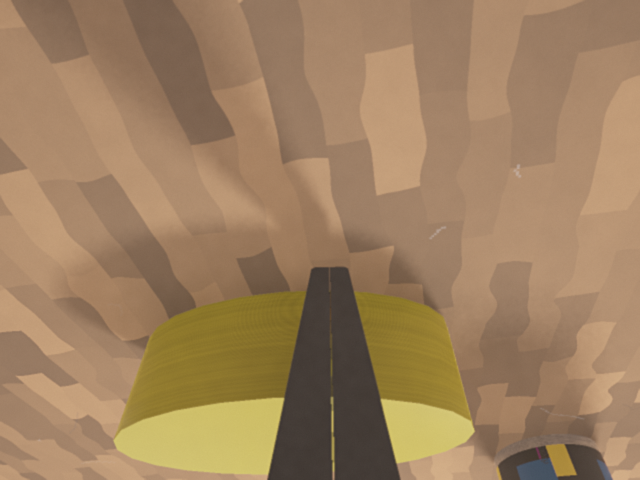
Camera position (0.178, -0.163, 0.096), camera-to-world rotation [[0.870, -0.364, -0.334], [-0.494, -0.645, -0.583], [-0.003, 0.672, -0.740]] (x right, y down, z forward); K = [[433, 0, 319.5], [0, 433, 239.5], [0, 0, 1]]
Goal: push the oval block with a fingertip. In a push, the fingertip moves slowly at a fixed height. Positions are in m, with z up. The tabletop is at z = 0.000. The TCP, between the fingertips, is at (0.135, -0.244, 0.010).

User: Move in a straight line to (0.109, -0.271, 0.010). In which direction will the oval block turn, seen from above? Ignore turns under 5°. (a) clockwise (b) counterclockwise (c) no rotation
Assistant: c

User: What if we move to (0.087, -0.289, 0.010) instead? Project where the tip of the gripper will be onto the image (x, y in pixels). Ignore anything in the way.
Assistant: (274, 385)

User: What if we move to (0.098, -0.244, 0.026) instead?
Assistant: (217, 356)

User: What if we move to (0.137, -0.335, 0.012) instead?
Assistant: (440, 409)

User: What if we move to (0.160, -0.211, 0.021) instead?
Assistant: (359, 172)

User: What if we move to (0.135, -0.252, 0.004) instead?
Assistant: (341, 273)
